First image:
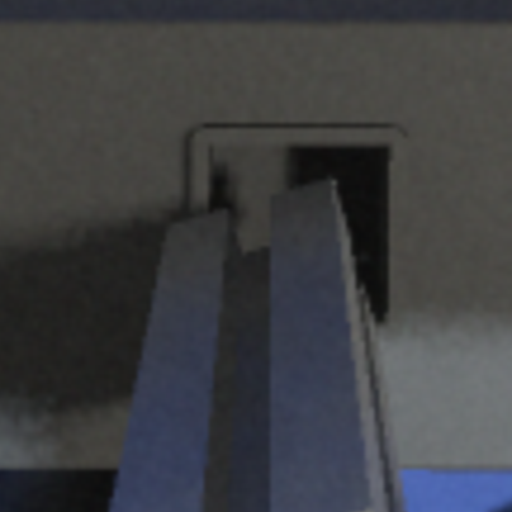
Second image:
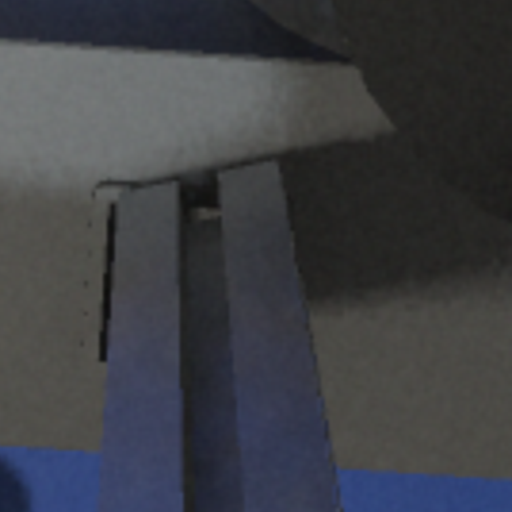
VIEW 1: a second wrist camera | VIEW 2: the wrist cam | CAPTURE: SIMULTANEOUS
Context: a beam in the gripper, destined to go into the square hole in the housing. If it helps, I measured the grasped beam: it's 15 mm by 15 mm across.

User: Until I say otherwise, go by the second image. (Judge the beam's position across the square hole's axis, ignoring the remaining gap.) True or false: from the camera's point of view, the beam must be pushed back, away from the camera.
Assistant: True
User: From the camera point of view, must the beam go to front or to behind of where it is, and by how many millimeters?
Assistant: To behind, 4 mm
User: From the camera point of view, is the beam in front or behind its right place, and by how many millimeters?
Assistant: In front, 4 mm
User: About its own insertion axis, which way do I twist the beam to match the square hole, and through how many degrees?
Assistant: Clockwise, through 16 degrees.
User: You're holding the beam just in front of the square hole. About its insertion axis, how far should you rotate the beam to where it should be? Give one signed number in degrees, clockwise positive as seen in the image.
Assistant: +16°
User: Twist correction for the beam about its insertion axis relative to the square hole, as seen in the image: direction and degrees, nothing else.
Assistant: clockwise 16°
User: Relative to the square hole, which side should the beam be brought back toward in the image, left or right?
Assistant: Left
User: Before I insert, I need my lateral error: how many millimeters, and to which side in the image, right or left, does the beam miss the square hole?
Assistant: 3 mm, right
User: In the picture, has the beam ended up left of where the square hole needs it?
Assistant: No
